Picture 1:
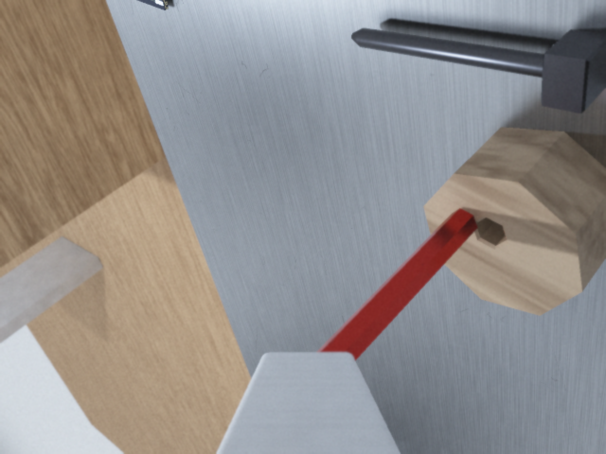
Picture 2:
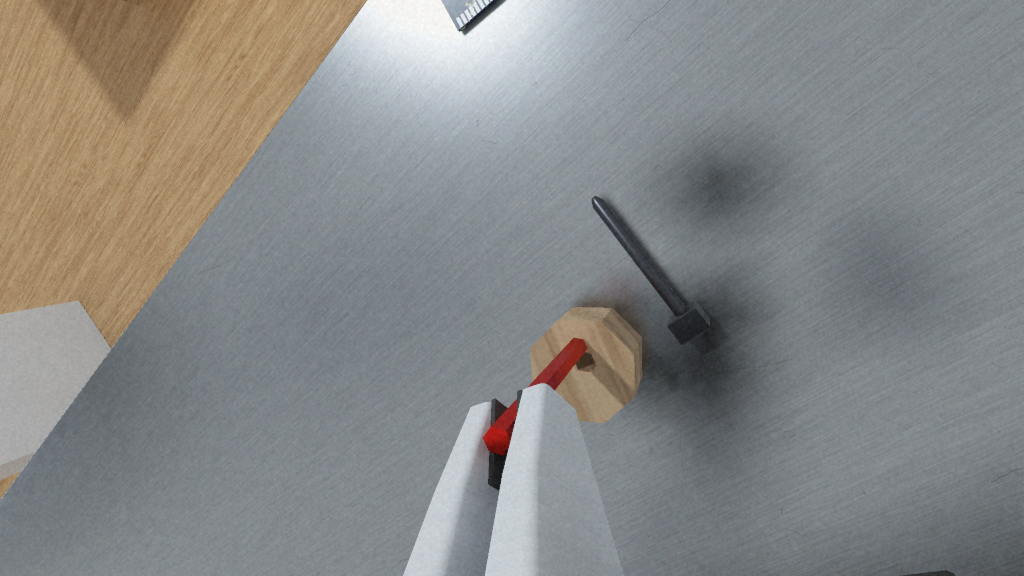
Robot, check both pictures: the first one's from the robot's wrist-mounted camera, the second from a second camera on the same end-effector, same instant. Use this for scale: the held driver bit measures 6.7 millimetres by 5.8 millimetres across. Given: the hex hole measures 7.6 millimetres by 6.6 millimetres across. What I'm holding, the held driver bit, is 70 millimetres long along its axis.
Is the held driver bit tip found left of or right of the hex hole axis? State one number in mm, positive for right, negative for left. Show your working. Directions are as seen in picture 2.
Tip at [578, 346], hex hole at [584, 362]
Gap along the axis ≈ 0.2 mm
Pushed straight in, it lands at [578, 346]
Its miss has a component of 6.7 px left
Scale that way ≈ 2.92 px/mm
Offset = 6.7 / 2.92 = 2.3 mm
=> -2.3
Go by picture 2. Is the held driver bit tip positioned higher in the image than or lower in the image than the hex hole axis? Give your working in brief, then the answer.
Tip at [578, 346], hex hole at [584, 362]
Gap along the axis ≈ 0.2 mm
Pushed straight in, it lands at [578, 346]
Its miss has a component of 15.8 px up in the image
Scale that way ≈ 2.82 px/mm
Offset = 15.8 / 2.82 = 5.6 mm
=> Higher
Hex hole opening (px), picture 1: [489, 233]
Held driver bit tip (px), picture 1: [465, 219]
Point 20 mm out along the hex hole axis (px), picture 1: [440, 289]
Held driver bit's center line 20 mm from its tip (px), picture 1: [414, 273]
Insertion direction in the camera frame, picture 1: [0.65, -0.56, 0.51]
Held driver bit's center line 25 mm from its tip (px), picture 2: [557, 370]
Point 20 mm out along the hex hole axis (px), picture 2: [569, 384]
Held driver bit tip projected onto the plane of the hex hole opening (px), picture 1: [465, 219]
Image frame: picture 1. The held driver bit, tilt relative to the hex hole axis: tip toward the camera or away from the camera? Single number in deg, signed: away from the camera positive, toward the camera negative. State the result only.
0
